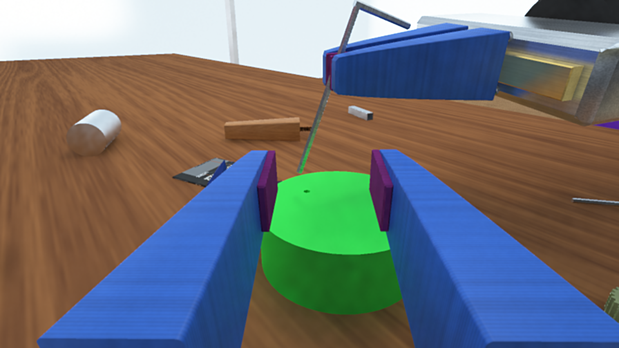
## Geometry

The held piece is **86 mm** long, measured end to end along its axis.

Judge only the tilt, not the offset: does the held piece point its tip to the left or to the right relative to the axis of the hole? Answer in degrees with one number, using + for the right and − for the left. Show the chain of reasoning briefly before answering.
Tip at (299, 172)
50 mm back along its center line: (331, 80)
If it were straight, that would be at (298, 74)
The difference has a component of 33.4 px to the right
At about 2.11 px/mm, that's 33.4 / 2.11 = 15.8 mm
Its top leans asin(15.8 / 50) = 18° that way, so its tip points to the left
=> -18
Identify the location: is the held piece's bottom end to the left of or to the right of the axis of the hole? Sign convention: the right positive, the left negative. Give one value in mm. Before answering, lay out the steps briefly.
Tip at (299, 172), hole at (306, 191)
Gap along the axis ≈ 12.3 mm
Pushed straight in, it lands at (299, 192)
Its miss has a component of 7.4 px to the left
Scale that way ≈ 1.83 px/mm
Offset = 7.4 / 1.83 = 4.0 mm
=> -4.0
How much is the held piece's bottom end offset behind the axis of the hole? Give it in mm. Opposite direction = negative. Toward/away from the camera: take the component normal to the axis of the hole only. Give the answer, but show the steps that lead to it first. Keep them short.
Tip at (299, 172), hole at (306, 191)
Gap along the axis ≈ 12.3 mm
Pushed straight in, it lands at (299, 192)
Its miss has a component of 1.5 px toward the viewer
Scale that way ≈ 0.82 px/mm
Offset = 1.5 / 0.82 = 1.8 mm
=> -1.8
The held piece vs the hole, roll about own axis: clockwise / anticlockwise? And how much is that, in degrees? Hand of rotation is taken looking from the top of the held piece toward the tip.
Can't tell exactly from this view: somewhere between 44° clockwise and 28° anticlockwise. A closer look or another angle would help.
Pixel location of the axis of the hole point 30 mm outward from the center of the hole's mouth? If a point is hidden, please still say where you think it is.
(306, 139)
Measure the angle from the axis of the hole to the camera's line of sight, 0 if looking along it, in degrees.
63
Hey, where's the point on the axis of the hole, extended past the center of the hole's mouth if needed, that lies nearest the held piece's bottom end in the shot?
(306, 170)
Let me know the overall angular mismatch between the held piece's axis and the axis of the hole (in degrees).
18
